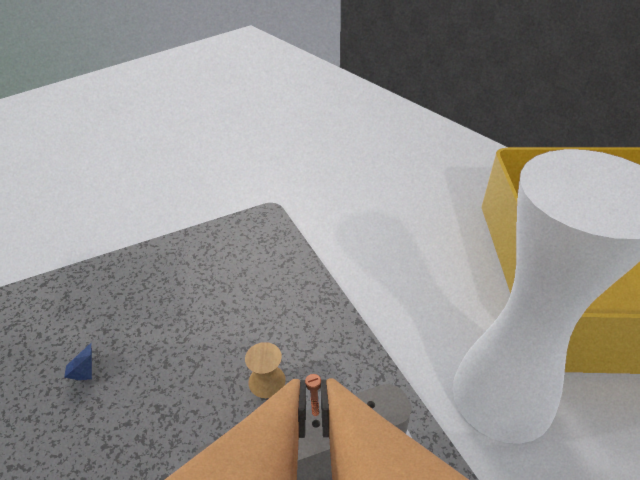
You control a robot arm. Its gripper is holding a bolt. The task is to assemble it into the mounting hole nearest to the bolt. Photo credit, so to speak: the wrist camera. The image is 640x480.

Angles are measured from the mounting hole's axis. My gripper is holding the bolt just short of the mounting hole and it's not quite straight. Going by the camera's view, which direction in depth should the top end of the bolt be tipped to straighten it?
Toward the camera
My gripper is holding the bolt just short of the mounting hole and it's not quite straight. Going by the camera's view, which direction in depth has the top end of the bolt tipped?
Away from the camera
